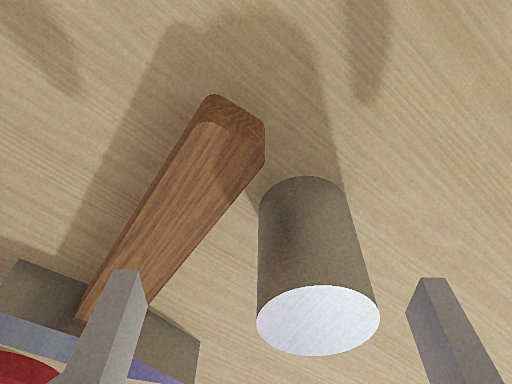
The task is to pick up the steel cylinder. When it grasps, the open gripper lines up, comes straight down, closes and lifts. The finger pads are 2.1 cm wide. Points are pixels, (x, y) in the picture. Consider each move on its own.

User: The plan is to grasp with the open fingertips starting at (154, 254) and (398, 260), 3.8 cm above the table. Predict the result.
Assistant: It's held firmly, and lifts cleanly.

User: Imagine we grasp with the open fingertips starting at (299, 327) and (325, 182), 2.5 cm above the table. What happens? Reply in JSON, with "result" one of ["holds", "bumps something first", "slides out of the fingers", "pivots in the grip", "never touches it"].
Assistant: {"result": "holds"}

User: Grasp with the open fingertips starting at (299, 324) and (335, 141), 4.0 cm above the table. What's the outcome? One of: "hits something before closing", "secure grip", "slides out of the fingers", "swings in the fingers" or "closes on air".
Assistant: secure grip
